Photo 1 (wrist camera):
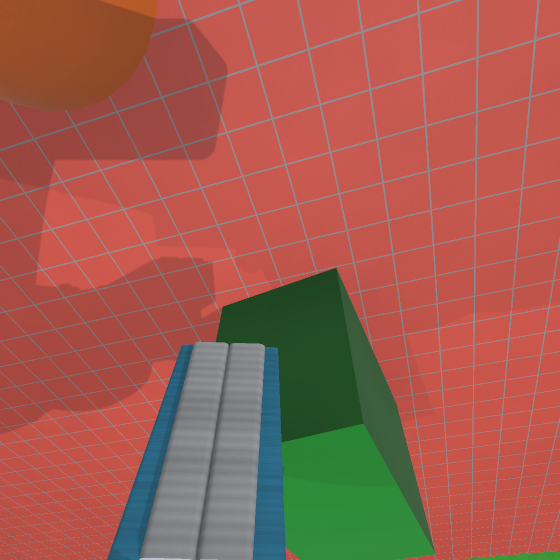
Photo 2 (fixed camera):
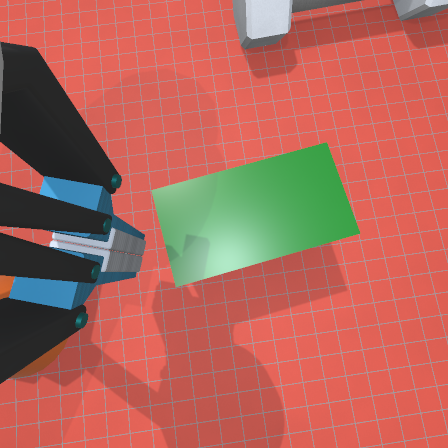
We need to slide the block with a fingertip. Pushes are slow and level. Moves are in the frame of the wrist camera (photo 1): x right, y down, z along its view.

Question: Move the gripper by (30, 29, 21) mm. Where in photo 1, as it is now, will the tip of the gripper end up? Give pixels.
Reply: (339, 451)

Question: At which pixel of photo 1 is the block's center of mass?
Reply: (324, 424)

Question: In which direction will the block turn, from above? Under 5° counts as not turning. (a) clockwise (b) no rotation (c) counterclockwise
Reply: a

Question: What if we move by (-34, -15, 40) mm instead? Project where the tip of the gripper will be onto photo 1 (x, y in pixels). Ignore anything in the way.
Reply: (147, 301)

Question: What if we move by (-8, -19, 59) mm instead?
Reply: (230, 290)

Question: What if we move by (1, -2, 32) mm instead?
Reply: (247, 343)

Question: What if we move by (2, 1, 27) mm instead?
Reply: (247, 354)
